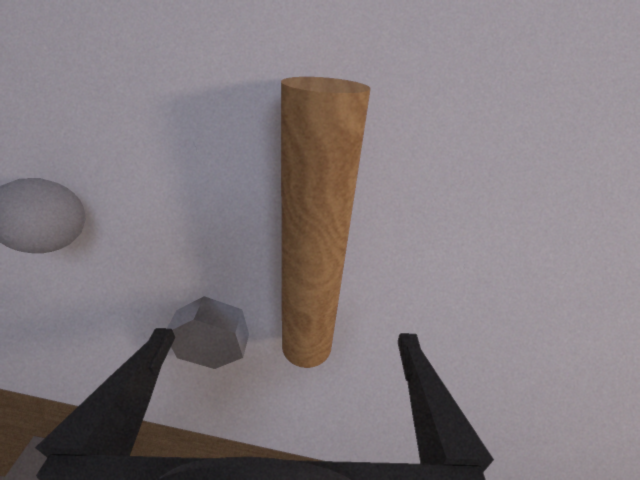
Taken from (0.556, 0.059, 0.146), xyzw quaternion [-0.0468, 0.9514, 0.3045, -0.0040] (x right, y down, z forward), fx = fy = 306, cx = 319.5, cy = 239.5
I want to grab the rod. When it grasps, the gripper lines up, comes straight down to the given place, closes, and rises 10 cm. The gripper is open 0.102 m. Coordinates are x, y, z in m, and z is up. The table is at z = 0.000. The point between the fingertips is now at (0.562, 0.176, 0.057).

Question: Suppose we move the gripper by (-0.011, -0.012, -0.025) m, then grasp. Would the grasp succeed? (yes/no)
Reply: no
